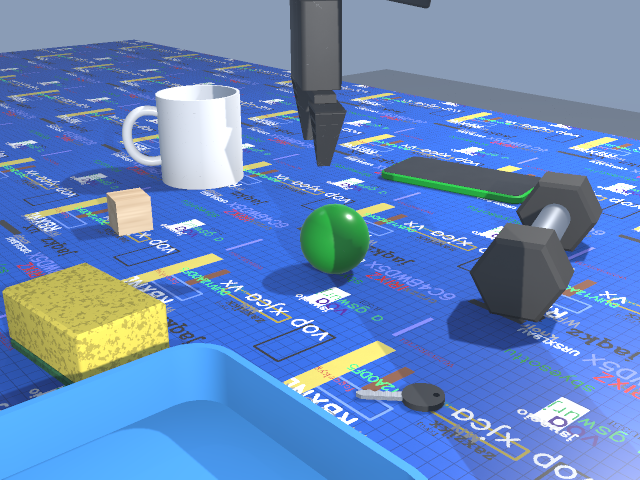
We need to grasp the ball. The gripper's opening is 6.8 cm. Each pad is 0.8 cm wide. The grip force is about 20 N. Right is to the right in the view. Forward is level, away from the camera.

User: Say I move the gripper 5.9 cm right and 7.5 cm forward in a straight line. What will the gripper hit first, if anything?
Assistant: Nothing
